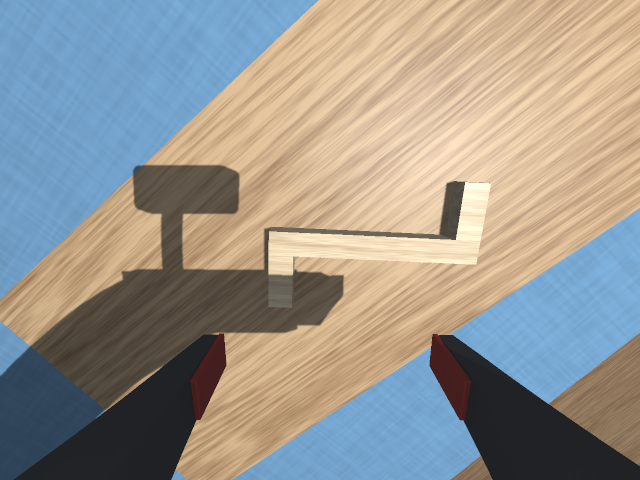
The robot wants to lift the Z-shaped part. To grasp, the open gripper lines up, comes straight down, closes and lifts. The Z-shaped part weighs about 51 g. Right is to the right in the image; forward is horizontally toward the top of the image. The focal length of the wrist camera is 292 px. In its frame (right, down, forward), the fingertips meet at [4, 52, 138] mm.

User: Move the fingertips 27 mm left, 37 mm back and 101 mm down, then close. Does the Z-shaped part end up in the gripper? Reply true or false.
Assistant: false
